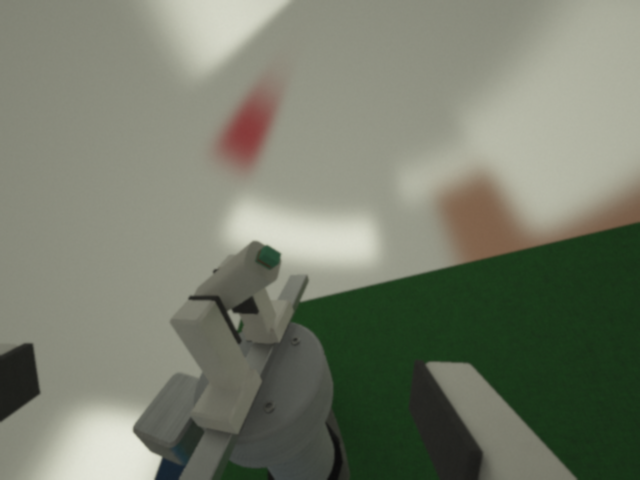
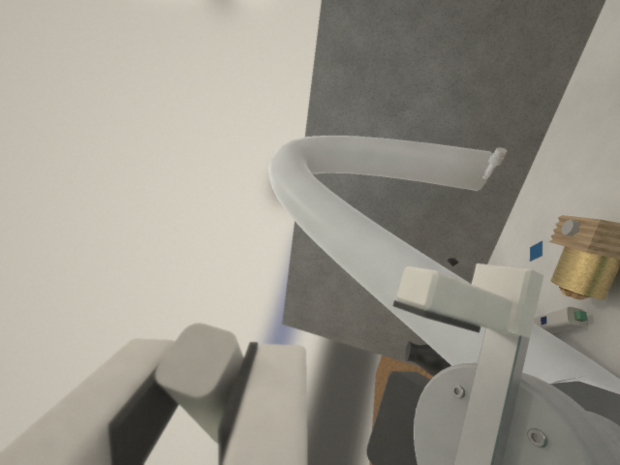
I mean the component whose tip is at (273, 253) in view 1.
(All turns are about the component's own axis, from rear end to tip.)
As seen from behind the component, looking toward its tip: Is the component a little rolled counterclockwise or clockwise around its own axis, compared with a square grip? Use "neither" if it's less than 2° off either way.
clockwise

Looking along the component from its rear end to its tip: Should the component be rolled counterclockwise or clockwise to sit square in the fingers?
counterclockwise

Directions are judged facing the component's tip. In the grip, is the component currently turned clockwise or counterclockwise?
counterclockwise

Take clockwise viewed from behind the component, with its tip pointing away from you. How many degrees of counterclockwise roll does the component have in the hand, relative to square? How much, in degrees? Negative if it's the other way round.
-17
